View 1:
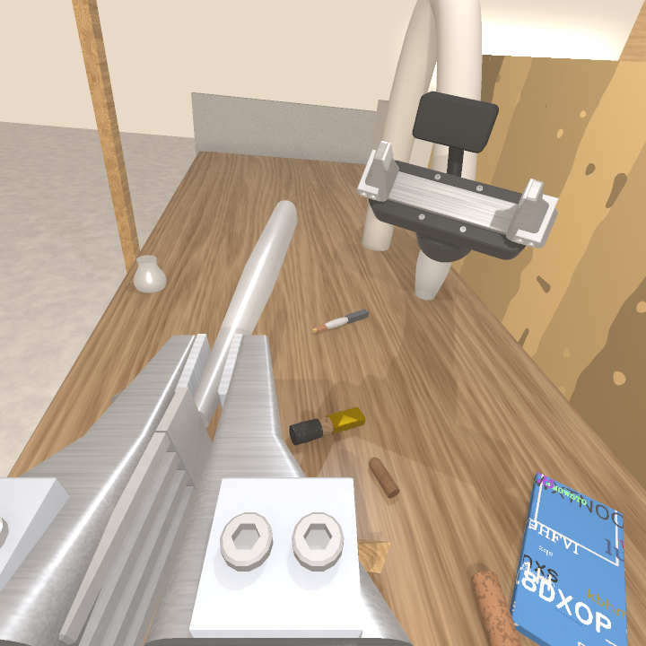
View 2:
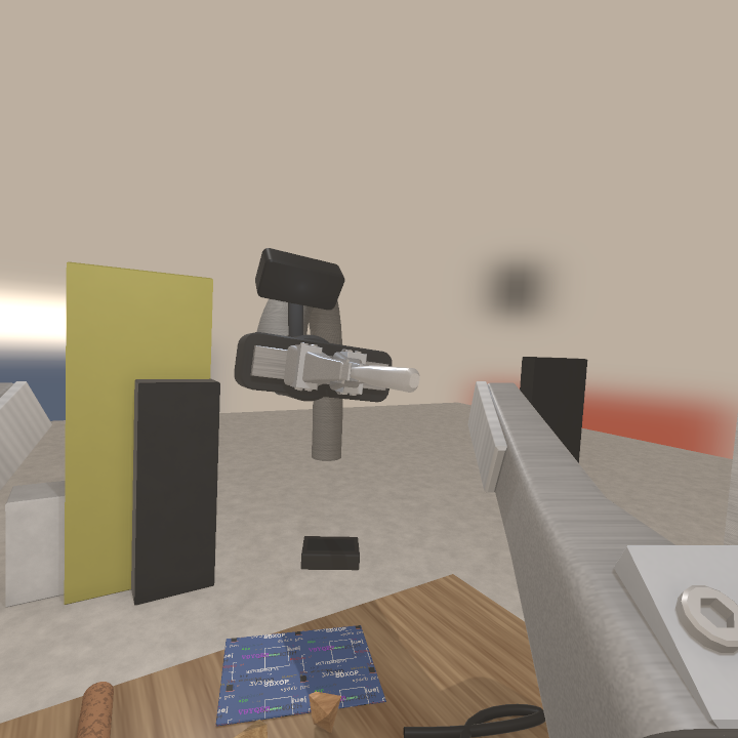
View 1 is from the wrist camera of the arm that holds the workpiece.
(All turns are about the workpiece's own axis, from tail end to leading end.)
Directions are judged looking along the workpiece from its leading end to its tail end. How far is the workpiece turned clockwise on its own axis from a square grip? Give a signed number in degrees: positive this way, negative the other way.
5.5
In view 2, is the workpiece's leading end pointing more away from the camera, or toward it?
toward
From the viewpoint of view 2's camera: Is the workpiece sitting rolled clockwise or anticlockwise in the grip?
clockwise
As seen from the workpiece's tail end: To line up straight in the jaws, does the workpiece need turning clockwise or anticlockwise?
clockwise
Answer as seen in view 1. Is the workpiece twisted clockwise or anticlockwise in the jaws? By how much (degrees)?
anticlockwise, 5.5 degrees
